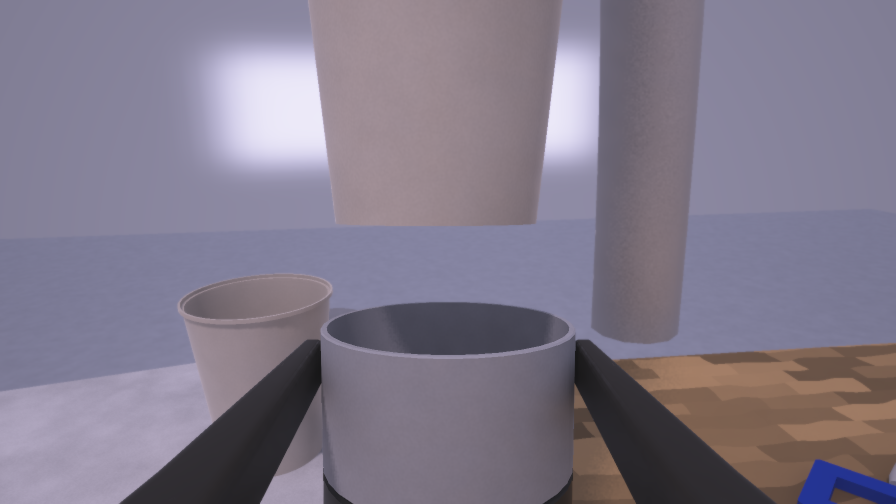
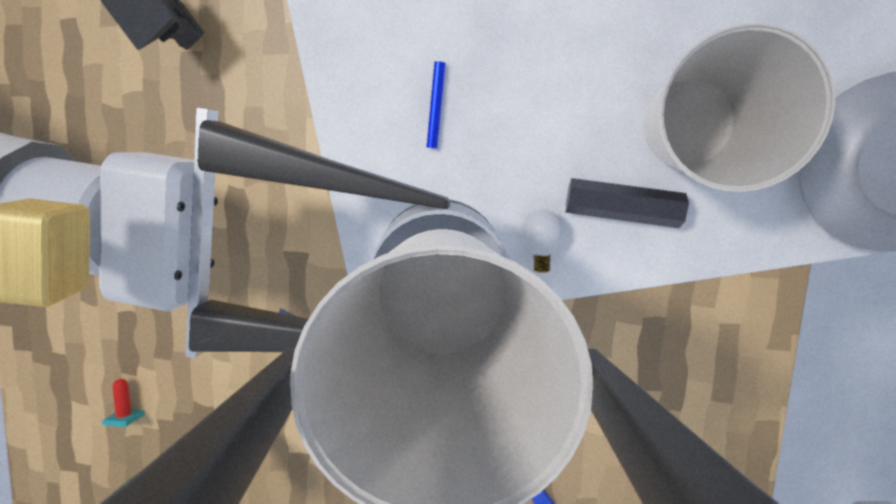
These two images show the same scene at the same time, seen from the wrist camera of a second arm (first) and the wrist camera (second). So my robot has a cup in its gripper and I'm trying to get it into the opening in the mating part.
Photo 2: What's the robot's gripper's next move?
It's lined up and straight, so push it straight in.

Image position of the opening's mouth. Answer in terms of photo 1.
[448, 322]

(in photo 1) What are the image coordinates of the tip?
[436, 223]

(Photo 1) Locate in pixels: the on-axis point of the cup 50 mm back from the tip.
[435, 35]

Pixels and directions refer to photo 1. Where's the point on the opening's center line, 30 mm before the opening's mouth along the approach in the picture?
[448, 214]

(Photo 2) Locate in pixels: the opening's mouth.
[439, 283]

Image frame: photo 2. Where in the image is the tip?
[442, 293]

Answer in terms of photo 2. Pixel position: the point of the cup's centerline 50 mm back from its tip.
[442, 336]

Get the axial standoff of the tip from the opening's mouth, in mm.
28 mm

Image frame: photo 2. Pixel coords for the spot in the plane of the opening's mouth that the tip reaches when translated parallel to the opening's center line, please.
[442, 277]

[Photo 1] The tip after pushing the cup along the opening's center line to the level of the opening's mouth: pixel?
[436, 322]
